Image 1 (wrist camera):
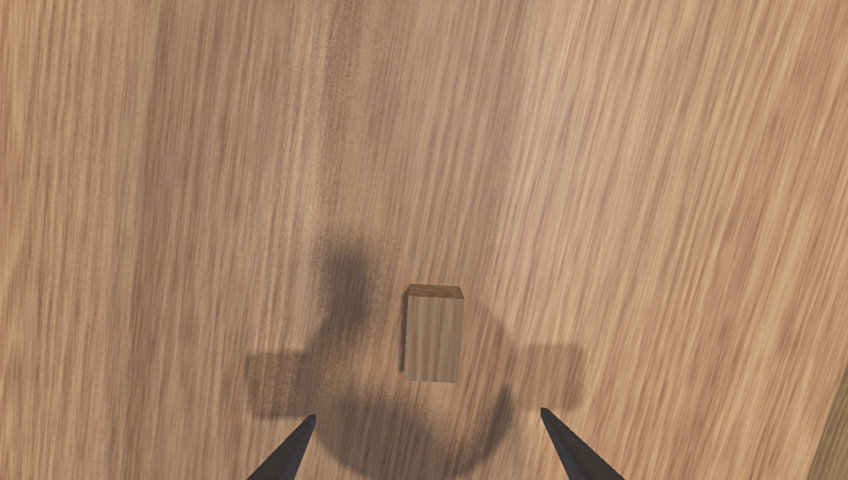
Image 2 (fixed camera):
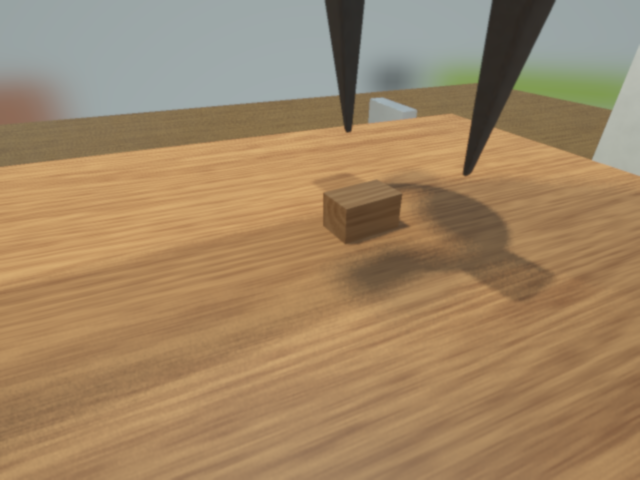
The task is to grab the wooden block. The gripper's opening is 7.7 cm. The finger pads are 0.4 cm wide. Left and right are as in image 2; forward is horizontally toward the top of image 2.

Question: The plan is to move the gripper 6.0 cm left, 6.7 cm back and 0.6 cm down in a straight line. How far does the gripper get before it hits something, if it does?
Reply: All the way
